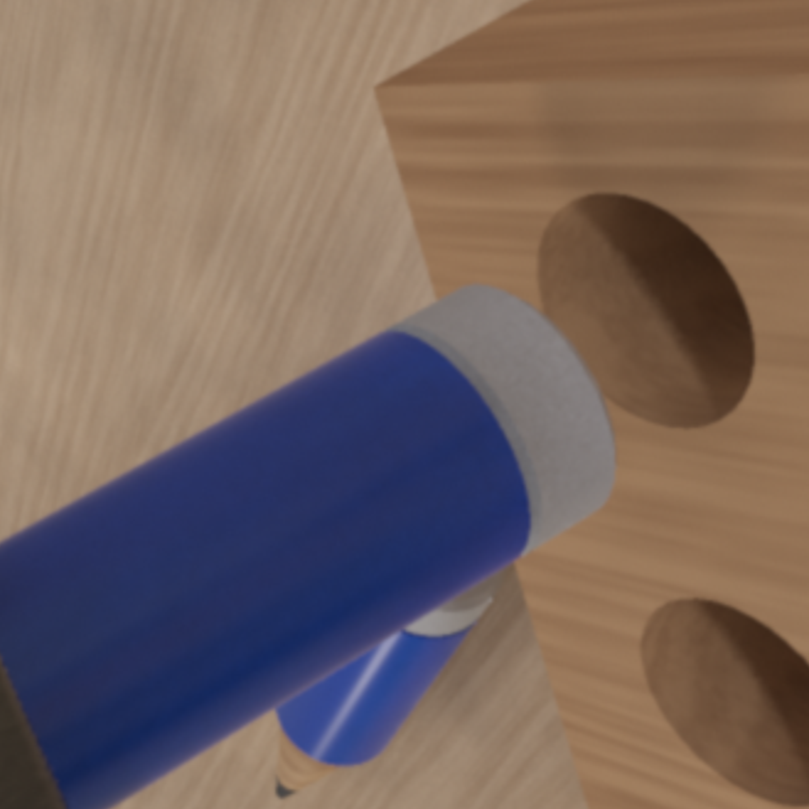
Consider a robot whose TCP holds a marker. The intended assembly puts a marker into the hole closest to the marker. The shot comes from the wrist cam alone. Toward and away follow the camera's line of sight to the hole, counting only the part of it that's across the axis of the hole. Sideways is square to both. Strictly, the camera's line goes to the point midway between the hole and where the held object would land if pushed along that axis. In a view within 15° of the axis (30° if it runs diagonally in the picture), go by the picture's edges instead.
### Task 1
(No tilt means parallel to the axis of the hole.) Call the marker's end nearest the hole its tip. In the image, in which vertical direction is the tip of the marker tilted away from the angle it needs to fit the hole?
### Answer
Down

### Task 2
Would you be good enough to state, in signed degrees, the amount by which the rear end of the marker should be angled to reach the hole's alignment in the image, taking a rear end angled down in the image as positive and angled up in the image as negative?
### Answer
+4°

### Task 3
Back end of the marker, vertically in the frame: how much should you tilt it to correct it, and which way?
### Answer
4°, down

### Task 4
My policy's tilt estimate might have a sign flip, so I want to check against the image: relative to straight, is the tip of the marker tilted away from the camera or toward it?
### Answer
The tip is tilted toward the camera.

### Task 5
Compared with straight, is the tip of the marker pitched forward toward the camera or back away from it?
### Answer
The tip is pitched forward toward the camera.

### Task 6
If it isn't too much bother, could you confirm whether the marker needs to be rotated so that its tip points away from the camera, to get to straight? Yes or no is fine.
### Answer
Yes

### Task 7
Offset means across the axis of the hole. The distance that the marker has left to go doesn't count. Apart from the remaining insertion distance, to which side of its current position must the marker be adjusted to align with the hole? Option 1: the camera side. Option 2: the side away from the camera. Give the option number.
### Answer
1

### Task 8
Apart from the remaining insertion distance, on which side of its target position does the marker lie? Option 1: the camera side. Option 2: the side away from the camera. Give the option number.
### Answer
2
